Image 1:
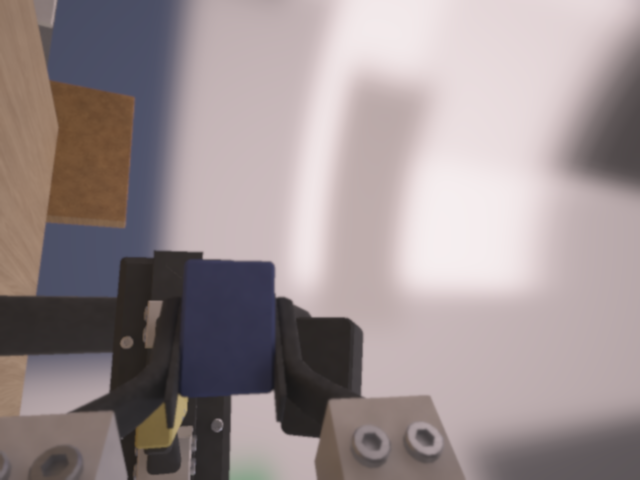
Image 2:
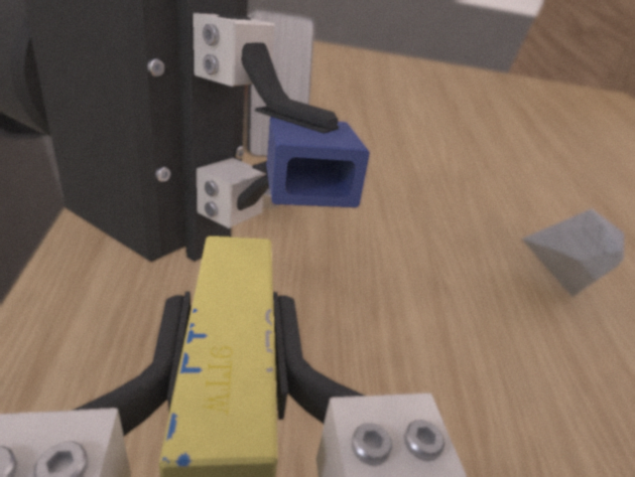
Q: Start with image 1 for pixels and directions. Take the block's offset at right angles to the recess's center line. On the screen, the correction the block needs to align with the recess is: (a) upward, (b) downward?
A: (a) upward

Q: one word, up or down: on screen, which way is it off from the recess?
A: down

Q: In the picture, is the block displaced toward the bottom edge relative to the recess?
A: Yes

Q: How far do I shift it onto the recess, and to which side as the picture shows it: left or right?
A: 17.1 mm to the right

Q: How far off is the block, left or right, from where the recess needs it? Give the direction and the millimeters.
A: 17.1 mm left

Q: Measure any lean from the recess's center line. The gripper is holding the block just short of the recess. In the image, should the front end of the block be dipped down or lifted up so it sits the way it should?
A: down

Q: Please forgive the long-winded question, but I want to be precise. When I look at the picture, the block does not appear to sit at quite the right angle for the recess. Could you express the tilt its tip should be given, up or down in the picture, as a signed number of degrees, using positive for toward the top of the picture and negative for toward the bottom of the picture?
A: -2°
